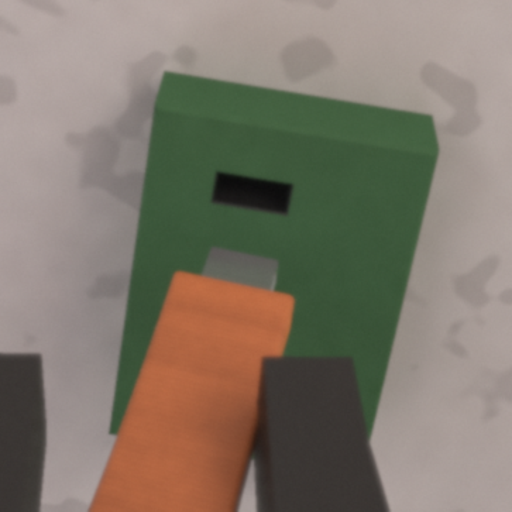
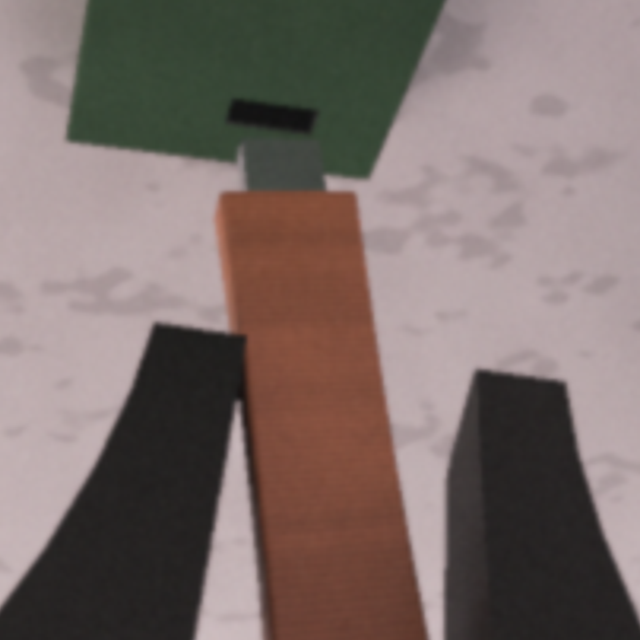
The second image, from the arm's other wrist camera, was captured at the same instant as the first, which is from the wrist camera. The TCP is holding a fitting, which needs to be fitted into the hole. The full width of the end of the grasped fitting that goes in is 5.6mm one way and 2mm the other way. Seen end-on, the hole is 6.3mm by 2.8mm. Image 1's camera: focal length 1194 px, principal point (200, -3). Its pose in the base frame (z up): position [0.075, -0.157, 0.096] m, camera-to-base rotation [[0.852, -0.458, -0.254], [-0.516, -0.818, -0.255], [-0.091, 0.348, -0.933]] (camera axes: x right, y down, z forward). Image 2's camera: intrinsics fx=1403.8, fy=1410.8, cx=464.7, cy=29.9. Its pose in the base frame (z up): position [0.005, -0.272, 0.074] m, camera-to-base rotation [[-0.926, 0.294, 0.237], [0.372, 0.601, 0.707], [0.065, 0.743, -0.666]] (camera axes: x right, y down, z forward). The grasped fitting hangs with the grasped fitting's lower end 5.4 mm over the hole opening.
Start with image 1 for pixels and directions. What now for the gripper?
Swing the fitting's tail end 7° to the right and 3° toward the viewer, pivoting on its tip. Roll it 2° clockwise, as seen from its tail end. Shift the fitting 3 mm toward the viewer. Then slide it straight in.

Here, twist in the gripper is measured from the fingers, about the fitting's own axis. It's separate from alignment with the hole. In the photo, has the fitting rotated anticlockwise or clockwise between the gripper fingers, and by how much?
It has rotated 3° clockwise between the fingers.

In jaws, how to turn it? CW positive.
-3°
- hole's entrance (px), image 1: (252, 193)
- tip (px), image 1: (244, 263)
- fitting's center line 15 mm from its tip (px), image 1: (204, 386)
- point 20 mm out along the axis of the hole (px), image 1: (237, 338)
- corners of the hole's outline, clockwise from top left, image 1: (217, 172), (291, 185), (286, 214), (212, 201)
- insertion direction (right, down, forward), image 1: [0.09, -0.35, 0.93]
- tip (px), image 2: (277, 148)
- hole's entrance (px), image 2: (272, 117)
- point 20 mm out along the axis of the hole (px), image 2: (264, 356)
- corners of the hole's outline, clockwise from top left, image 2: (233, 99), (317, 111), (309, 133), (227, 122)
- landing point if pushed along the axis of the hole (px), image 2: (279, 88)
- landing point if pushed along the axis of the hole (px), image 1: (247, 228)

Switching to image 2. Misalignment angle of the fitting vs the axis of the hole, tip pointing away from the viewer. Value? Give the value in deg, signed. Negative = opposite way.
+2

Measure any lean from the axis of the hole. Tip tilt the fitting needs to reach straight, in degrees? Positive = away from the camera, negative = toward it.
-2°
